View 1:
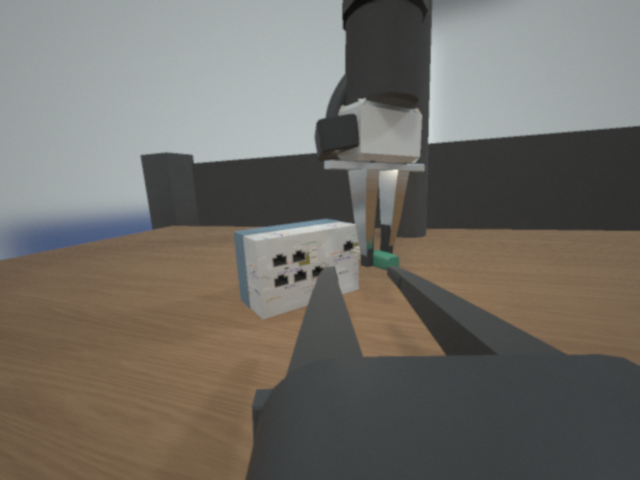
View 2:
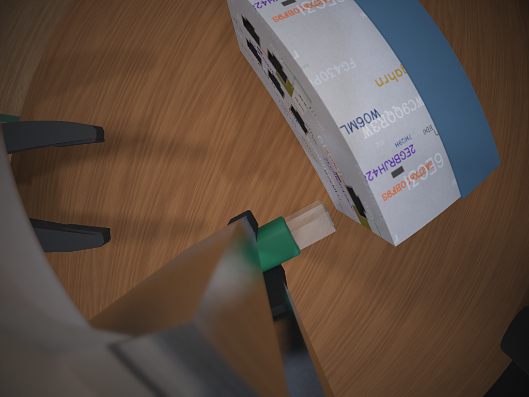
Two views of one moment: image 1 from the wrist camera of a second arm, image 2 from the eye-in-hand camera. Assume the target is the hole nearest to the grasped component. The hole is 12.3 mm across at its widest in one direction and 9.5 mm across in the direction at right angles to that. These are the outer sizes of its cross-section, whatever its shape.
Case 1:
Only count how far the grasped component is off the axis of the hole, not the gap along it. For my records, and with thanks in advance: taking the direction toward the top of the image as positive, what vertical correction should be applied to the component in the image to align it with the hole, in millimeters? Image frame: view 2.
-1.3 mm
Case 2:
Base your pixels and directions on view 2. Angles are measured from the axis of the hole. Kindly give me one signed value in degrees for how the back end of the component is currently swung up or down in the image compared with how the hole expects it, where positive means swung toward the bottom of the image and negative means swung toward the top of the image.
-2°
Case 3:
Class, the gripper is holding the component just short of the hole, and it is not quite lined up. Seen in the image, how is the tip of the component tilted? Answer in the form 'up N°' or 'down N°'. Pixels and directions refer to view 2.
down 2°
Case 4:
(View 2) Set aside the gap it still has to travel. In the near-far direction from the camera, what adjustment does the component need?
Move it nearer the camera.
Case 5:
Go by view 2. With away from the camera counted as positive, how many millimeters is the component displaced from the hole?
3.1 mm
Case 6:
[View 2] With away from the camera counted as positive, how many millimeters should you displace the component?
-3.1 mm
